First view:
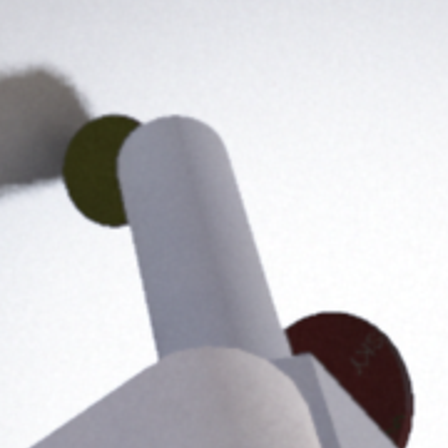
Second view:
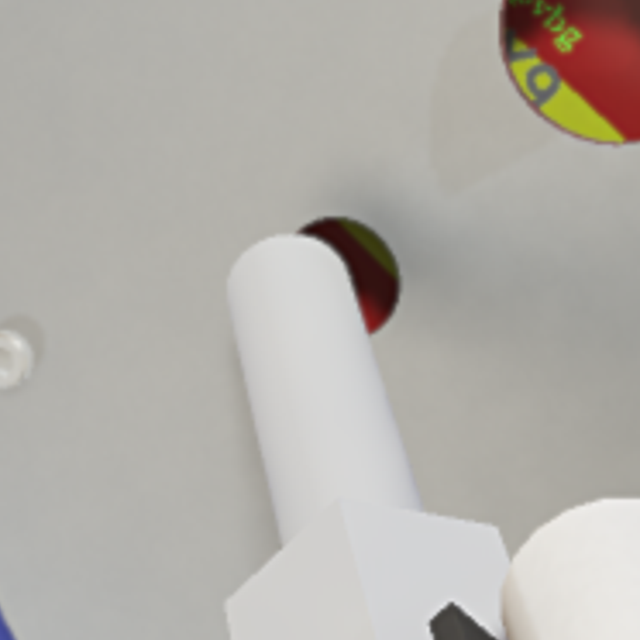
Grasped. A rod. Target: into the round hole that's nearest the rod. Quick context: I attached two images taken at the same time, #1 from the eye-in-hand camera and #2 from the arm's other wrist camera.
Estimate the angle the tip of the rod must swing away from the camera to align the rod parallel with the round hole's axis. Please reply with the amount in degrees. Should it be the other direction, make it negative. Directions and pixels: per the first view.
-13
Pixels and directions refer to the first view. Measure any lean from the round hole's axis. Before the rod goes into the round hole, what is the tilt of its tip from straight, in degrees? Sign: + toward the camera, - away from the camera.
-13°
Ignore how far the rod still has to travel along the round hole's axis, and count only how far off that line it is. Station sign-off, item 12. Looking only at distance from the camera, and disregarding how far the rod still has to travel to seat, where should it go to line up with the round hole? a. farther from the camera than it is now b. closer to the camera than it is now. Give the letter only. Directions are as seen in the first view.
b
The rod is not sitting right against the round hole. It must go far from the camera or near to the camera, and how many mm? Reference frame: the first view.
Near to the camera, by 0.9 mm.
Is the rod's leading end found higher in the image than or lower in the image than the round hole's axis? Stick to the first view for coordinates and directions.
higher
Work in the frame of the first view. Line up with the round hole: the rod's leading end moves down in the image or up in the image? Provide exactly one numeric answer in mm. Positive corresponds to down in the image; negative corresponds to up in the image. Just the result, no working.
1.2
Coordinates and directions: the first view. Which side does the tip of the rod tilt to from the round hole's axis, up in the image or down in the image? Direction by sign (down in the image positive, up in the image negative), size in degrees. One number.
-28
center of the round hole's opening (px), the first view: (114, 170)
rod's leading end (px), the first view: (173, 165)
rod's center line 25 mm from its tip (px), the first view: (215, 327)
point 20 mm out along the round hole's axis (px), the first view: (211, 185)
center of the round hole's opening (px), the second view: (339, 278)
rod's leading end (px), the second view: (287, 290)
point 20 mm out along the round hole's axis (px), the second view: (261, 332)
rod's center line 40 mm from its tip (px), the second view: (373, 602)
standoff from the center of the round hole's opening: 10.4 mm
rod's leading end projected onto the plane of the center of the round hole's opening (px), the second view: (327, 264)
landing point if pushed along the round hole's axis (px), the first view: (125, 158)
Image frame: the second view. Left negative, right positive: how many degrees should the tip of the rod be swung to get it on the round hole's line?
25°
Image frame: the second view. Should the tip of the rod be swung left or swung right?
It should be swung right.
